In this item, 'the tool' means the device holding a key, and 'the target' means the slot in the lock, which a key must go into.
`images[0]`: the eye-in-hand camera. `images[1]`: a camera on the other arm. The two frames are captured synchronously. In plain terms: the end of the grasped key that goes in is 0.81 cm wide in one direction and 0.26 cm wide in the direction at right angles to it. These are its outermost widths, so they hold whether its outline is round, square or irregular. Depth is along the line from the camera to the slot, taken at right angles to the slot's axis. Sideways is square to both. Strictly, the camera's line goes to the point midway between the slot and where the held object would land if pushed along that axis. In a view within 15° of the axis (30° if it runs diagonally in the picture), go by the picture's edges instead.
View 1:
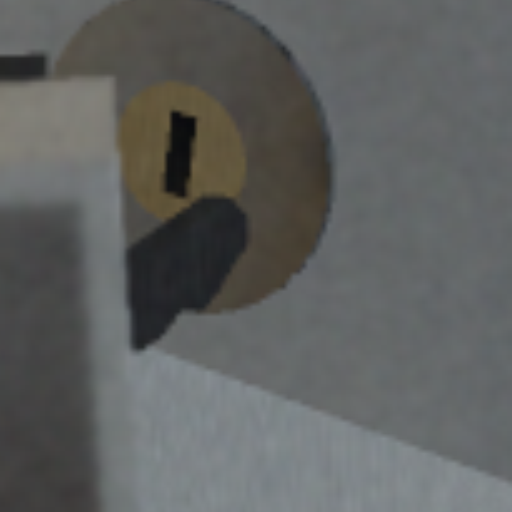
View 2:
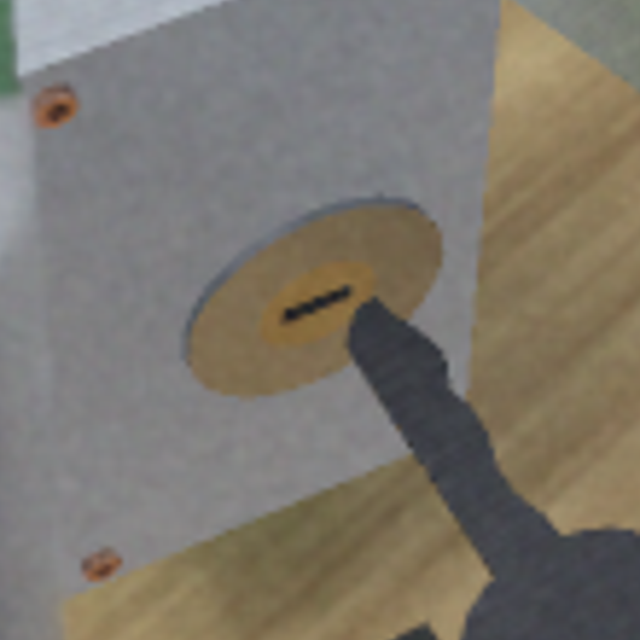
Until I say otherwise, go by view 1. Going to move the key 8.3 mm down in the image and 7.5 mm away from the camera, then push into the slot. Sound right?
Not yet. That move goes the wrong way. Swing the key's back end 2 deg up in the image, pivoting on its tip. Roll it 11 deg clockwise, as seen from its back end. Shift the key 8.3 mm up in the image and 7.5 mm away from the camera. Then push it straight in.
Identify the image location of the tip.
[235, 228]
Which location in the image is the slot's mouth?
[179, 154]
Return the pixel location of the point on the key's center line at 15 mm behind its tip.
[155, 289]
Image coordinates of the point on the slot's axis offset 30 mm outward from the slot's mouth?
[0, 254]
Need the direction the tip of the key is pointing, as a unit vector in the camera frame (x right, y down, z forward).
[0.47, -0.19, 0.86]
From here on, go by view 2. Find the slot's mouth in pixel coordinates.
[317, 303]
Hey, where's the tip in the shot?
[367, 308]
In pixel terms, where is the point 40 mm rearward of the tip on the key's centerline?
[571, 620]
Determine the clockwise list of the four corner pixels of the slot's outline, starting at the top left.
[283, 310], [351, 282], [351, 297], [283, 324]
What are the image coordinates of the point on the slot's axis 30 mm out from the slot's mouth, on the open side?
[449, 527]
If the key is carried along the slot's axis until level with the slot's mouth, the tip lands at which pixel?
[325, 240]
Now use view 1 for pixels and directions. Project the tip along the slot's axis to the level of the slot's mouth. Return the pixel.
[283, 197]
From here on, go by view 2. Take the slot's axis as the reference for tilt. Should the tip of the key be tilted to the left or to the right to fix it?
The tip should be tilted to the right.
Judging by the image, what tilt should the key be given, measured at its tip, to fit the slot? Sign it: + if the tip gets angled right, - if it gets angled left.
2°
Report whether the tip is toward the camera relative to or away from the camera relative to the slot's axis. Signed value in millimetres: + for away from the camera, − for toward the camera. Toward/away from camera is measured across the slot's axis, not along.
-10.4
